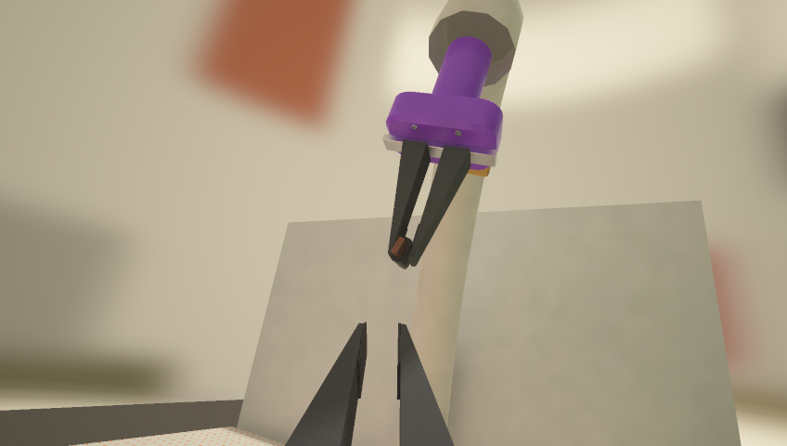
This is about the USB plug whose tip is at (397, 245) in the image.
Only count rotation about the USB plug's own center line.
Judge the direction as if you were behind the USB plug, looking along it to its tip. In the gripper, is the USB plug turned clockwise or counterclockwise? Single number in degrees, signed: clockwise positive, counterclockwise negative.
-15
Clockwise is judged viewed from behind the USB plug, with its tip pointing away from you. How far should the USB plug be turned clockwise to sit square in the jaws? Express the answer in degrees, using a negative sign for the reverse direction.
15
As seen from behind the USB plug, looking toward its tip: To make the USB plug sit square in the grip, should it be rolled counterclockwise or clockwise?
Clockwise
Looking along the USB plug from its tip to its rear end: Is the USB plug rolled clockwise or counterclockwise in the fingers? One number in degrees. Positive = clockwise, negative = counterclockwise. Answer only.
15
